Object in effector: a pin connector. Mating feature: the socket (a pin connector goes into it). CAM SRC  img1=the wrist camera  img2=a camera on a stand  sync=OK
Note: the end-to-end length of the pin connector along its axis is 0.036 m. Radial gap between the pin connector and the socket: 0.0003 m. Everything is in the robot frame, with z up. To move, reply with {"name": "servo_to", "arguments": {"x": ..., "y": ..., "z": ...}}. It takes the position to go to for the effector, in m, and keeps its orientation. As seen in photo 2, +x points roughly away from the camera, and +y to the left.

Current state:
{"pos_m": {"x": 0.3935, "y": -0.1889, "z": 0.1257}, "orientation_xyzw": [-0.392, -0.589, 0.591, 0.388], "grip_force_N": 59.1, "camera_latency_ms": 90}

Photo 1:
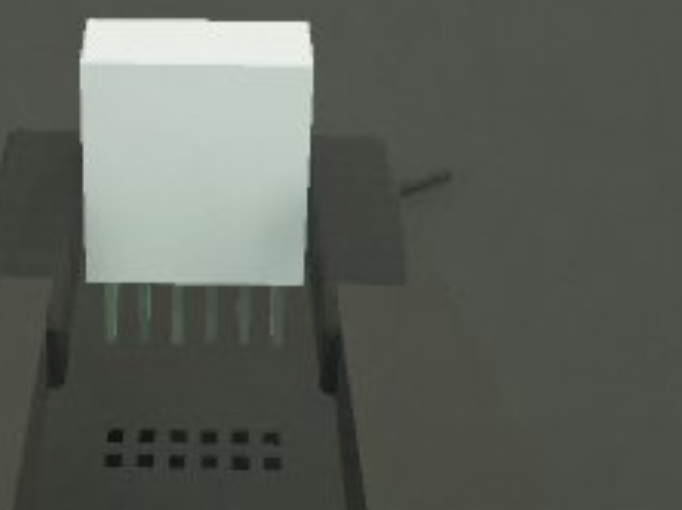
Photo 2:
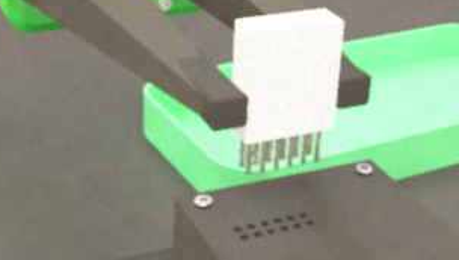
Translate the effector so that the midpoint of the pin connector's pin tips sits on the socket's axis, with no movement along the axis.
{"name": "servo_to", "arguments": {"x": 0.3937, "y": -0.1888, "z": 0.1257}}
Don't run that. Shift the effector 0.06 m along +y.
{"name": "servo_to", "arguments": {"x": 0.3935, "y": -0.1289, "z": 0.1257}}
